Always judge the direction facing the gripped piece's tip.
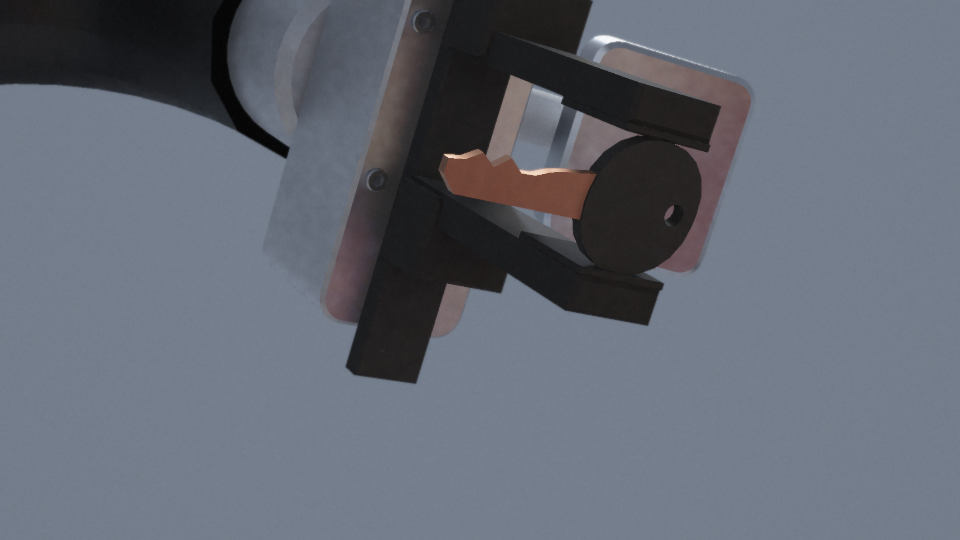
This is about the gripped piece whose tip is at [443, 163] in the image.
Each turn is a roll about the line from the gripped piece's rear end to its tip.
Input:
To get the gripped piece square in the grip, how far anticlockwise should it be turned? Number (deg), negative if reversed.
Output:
5
